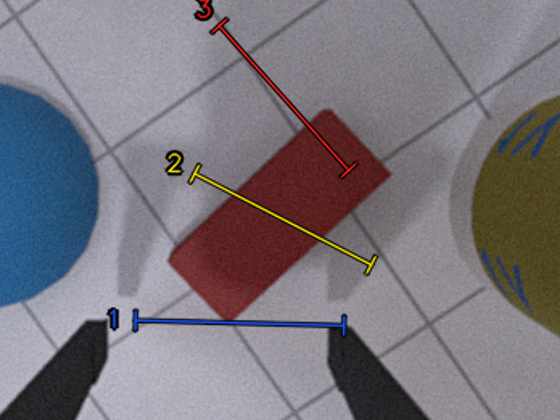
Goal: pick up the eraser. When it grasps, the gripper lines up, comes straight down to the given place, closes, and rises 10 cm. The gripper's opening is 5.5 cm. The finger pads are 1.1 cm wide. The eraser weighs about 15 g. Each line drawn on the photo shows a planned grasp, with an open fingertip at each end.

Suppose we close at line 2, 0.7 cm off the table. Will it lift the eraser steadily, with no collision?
Yes.
